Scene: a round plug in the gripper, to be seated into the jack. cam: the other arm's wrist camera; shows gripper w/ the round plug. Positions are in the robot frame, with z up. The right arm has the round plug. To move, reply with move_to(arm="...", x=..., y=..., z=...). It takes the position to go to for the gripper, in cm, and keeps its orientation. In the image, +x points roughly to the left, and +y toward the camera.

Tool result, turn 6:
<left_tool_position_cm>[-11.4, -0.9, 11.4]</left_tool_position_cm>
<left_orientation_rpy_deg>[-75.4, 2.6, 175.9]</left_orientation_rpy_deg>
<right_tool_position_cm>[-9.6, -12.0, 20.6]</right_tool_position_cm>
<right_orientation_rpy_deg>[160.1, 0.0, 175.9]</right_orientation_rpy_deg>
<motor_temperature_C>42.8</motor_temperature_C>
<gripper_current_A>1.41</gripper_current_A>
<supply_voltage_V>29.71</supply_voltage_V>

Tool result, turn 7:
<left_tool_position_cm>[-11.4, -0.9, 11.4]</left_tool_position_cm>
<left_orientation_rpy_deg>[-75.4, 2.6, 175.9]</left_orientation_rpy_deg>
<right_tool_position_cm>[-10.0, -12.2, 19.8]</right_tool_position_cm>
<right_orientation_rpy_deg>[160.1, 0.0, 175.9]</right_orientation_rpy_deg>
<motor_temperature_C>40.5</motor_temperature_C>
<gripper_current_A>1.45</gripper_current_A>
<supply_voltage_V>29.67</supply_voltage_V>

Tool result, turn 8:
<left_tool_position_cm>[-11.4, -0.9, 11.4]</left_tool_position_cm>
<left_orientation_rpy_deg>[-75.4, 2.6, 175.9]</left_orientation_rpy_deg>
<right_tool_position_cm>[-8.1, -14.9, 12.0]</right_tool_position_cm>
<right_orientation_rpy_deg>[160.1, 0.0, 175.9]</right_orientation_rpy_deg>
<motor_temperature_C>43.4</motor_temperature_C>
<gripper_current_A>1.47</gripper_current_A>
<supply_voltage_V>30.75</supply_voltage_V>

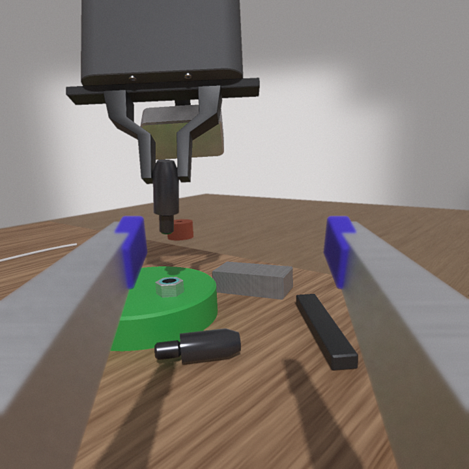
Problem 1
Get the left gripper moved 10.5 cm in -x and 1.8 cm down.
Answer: move_to(arm="left", x=-21.9, y=-0.9, z=9.6)

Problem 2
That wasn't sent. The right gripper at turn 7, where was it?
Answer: [-10.0, -12.2, 19.8]

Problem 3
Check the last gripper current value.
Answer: 1.47 A
